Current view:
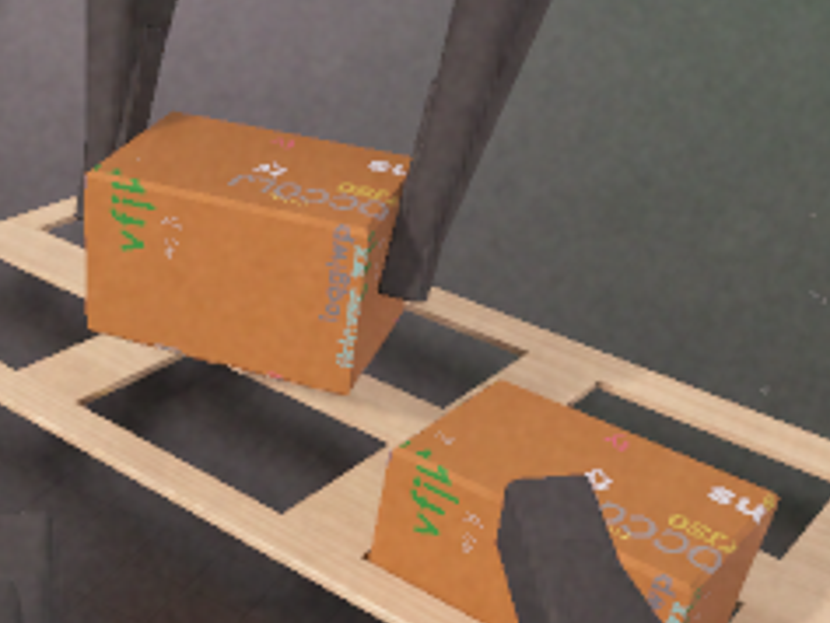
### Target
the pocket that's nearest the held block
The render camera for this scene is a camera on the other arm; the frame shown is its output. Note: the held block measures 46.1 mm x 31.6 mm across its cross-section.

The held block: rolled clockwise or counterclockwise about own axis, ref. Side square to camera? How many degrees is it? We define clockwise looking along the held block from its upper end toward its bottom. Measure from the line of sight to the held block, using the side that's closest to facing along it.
20.0 deg clockwise
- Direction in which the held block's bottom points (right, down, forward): [-0.04, 0.79, 0.61]
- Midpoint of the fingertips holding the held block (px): (245, 259)

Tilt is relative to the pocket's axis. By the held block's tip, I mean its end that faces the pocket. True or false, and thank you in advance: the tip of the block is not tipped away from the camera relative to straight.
False

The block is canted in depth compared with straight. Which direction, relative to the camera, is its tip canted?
Away from the camera

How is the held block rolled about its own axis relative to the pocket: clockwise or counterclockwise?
Counterclockwise

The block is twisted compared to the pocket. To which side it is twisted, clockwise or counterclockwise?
Counterclockwise
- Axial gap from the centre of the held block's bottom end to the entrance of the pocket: 18.9 mm
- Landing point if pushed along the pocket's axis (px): (239, 417)
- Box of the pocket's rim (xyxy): [73, 344, 397, 515]
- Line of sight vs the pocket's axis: 59.0 deg
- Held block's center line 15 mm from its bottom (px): (254, 242)
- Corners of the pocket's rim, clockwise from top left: (73, 402), (196, 344), (397, 439), (281, 515)
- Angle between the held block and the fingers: 25.1 deg

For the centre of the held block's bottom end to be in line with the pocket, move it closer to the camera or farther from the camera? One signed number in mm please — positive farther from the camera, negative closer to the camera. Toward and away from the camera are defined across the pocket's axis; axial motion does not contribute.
-1.2
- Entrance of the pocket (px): (234, 420)
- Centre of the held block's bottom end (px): (248, 323)
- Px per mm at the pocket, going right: 5.5
